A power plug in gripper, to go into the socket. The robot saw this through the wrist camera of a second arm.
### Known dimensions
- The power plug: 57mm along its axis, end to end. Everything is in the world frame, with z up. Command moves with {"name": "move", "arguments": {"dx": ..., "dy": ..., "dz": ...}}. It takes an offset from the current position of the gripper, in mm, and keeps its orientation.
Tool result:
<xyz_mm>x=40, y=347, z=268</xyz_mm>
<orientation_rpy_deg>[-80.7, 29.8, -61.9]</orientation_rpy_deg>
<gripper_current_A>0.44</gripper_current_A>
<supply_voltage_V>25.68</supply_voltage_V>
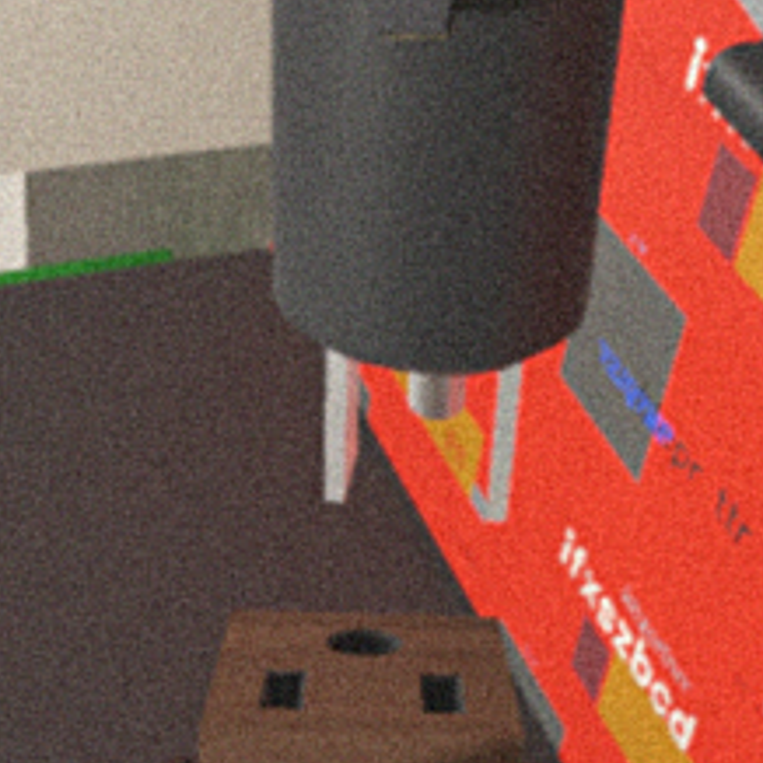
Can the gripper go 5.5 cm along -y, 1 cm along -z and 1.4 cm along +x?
{"name": "move", "arguments": {"dx": 14, "dy": -55, "dz": -10}}
